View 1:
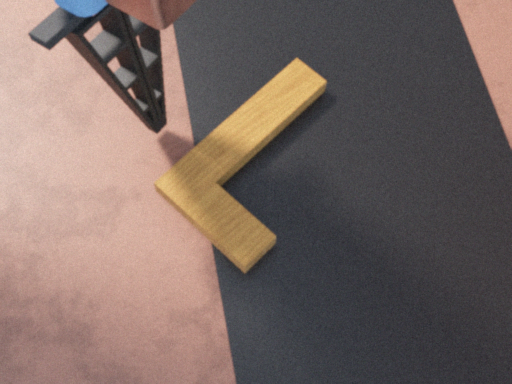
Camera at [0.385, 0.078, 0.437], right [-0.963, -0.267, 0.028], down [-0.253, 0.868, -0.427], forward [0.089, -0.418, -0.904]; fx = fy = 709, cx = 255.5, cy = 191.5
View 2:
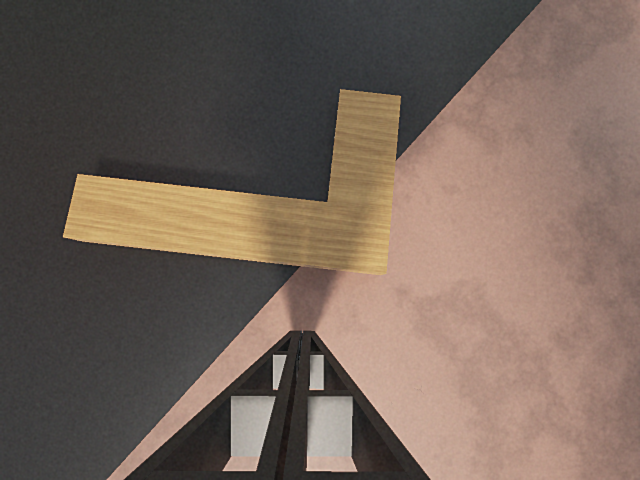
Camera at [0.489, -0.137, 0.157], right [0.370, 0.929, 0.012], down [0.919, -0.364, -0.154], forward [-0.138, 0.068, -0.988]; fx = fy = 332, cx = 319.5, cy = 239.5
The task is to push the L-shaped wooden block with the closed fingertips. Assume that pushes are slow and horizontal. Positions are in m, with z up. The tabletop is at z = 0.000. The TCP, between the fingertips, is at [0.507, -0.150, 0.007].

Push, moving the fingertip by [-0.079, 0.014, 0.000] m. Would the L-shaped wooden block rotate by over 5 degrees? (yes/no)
yes

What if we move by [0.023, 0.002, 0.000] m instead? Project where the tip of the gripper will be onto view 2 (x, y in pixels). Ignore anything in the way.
[326, 389]
